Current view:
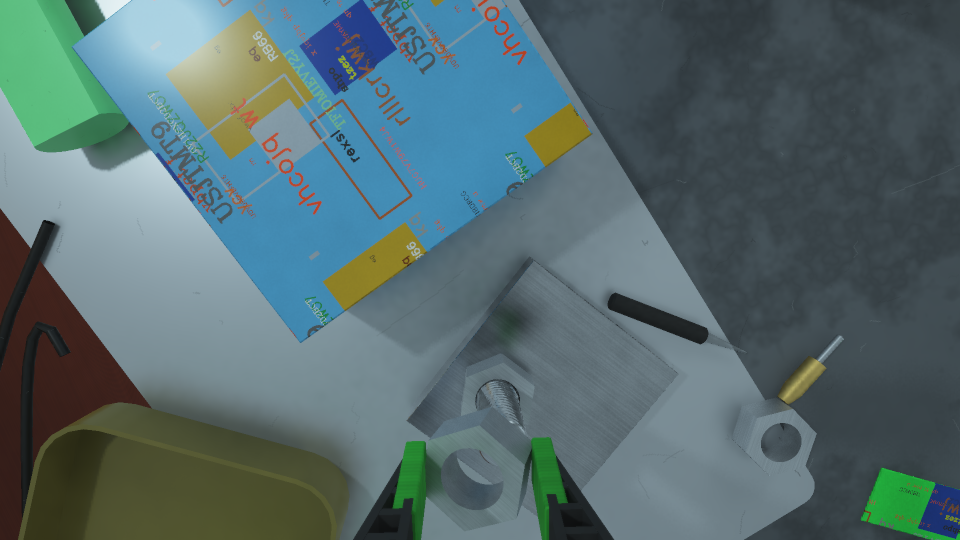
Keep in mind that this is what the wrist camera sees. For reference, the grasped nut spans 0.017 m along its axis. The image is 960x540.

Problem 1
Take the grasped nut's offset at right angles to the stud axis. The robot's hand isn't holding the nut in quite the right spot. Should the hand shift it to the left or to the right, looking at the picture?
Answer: It should shift it to the right.

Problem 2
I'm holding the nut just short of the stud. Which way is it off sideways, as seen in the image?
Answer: Left.

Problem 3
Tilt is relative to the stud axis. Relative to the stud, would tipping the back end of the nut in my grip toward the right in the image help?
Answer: Yes

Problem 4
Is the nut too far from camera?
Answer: No
